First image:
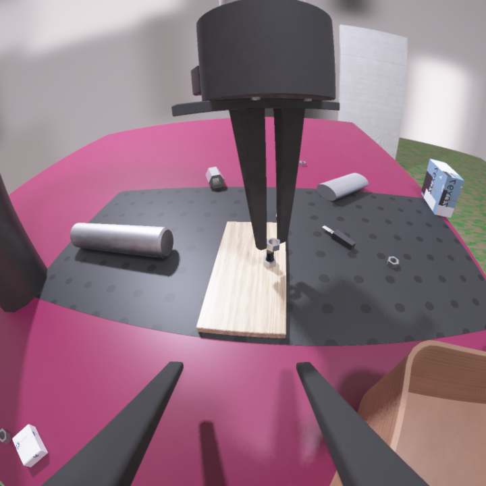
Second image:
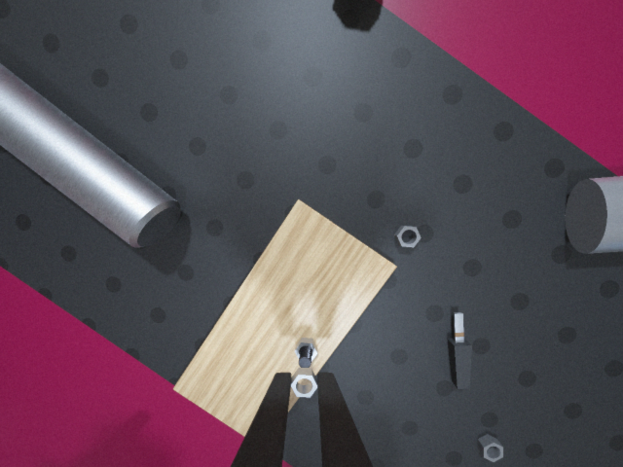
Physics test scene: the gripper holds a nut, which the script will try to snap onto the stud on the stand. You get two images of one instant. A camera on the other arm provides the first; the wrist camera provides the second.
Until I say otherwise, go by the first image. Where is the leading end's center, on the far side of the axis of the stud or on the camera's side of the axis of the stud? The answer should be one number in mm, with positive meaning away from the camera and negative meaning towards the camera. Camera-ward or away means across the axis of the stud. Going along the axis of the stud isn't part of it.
-2.5
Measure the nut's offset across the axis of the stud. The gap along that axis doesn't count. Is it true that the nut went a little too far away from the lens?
No
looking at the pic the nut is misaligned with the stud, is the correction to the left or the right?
to the left
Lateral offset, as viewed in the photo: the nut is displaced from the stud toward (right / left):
Right
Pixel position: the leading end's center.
(272, 247)
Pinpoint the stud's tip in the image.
(270, 250)
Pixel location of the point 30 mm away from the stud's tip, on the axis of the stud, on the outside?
(270, 216)
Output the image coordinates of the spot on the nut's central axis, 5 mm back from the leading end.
(273, 242)
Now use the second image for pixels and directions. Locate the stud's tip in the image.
(304, 363)
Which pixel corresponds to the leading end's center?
(304, 377)
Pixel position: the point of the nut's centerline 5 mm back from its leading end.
(304, 386)
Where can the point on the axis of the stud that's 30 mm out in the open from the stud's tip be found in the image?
(298, 419)
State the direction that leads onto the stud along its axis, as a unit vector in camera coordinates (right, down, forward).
[0.06, -0.11, 0.99]
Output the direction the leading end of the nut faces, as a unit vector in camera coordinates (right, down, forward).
[-0.02, -0.11, 0.99]
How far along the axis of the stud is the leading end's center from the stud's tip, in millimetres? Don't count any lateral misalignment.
5.4 mm
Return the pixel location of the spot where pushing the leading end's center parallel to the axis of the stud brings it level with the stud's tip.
(305, 369)
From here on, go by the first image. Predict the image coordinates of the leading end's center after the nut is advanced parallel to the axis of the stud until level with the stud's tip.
(272, 253)
